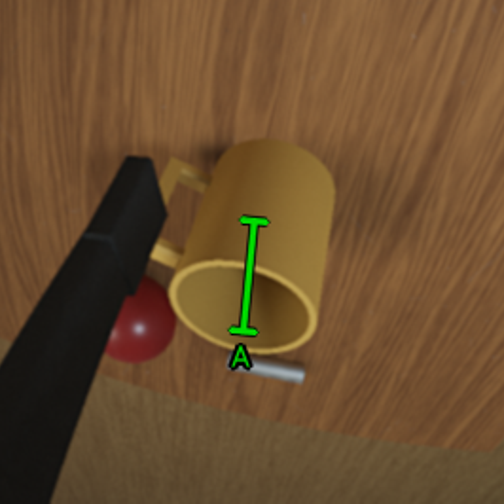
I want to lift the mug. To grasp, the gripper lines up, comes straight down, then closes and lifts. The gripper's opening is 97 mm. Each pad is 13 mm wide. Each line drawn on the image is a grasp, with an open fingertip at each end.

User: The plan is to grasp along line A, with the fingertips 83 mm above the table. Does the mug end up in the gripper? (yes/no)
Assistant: yes
